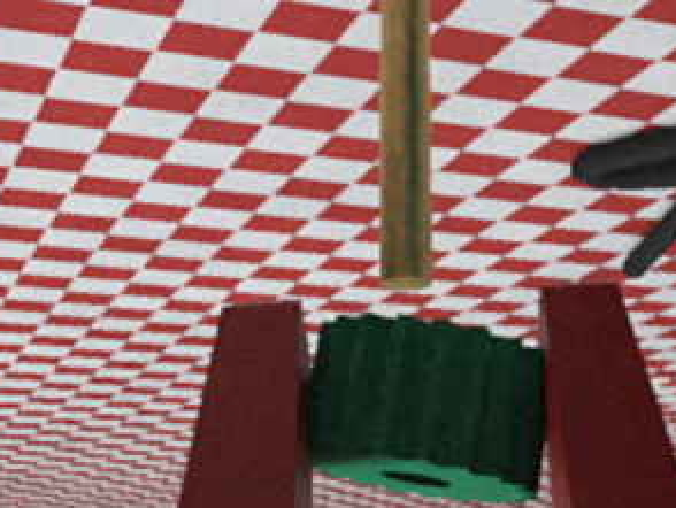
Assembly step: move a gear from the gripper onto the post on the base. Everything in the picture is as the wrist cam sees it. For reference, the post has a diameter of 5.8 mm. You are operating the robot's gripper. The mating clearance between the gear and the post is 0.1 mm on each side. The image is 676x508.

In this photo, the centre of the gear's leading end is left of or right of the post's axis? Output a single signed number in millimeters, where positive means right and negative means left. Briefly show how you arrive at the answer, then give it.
Leading end at (437, 347), post at (405, 284)
Gap along the axis ≈ 13.8 mm
Pushed straight on, it lands at (436, 193)
Its miss has a component of 30.7 px right
Scale that way ≈ 10.11 px/mm
Offset = 30.7 / 10.11 = 3.0 mm
So: 3.0

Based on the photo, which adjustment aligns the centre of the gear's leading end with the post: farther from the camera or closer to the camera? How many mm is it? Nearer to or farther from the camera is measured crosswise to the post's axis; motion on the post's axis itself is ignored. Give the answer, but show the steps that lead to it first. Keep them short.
Leading end at (437, 347), post at (405, 284)
Gap along the axis ≈ 13.8 mm
Pushed straight on, it lands at (436, 193)
Its miss has a component of 89.8 px closer to the camera
Scale that way ≈ 2.85 px/mm
Offset = 89.8 / 2.85 = 31.5 mm
So: 31.5 mm farther

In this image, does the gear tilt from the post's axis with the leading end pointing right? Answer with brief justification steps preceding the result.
Leading end at (437, 347)
10 mm back along its center line: (418, 464)
If it were straight, that would be at (439, 466)
The difference has a component of 21.0 px left
At about 12.04 px/mm, that's 21.0 / 12.04 = 1.7 mm
Its tail end leans asin(1.7 / 10) = 10° that way, so its leading end points right
So: Yes
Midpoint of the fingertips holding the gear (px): (422, 322)
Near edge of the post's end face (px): (405, 277)
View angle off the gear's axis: 77°
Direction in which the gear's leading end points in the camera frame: [0.15, -0.90, 0.40]
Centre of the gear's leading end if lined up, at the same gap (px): (406, 412)
